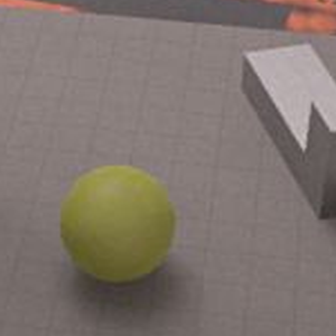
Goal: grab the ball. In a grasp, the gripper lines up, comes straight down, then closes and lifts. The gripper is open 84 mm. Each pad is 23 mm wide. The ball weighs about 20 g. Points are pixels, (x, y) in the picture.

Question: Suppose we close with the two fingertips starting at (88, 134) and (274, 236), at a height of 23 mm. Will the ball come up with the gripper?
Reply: No.
